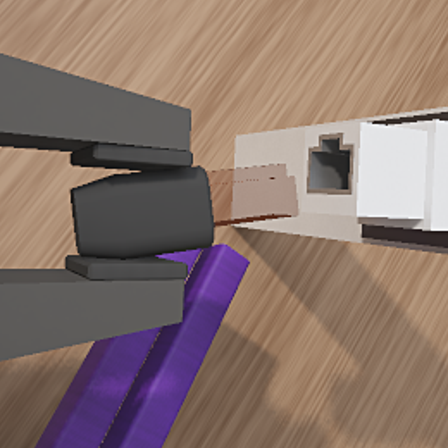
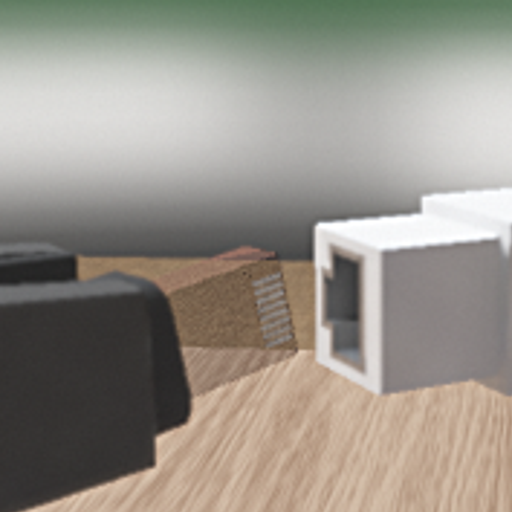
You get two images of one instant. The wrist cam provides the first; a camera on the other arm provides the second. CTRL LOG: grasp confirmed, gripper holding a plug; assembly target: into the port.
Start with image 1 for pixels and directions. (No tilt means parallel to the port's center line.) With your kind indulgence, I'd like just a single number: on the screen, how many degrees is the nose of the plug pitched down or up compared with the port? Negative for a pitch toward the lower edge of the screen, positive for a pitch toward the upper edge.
+10.0°
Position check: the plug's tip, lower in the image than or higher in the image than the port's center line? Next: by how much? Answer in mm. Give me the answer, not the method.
5.2 mm lower
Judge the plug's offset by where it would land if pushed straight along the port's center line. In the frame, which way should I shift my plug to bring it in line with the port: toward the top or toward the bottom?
top
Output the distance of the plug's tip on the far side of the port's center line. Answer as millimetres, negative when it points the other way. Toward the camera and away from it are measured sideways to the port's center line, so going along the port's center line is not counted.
-3.6
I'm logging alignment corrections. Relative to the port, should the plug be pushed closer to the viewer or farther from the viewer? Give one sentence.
It should be pushed farther from the viewer.
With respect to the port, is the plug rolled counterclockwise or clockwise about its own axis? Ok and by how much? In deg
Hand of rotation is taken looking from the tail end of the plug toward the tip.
1.8° counterclockwise
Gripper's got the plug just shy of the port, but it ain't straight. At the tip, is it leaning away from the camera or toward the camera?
Toward
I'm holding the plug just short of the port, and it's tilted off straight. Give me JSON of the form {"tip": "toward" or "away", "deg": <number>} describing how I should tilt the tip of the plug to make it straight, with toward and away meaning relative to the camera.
{"tip": "away", "deg": 10.1}
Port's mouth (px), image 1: [329, 169]
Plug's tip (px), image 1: [284, 195]
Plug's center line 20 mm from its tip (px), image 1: [170, 209]
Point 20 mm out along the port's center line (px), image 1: [234, 161]
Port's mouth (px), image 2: [346, 307]
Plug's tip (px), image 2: [272, 299]
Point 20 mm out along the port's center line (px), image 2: [184, 328]
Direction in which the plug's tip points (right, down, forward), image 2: [0.74, -0.28, 0.61]
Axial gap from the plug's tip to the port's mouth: 11.8 mm
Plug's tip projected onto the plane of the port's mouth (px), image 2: [368, 288]
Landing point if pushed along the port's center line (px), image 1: [339, 198]
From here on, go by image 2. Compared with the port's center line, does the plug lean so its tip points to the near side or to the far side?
Far side
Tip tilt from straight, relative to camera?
6.7° away from the camera.
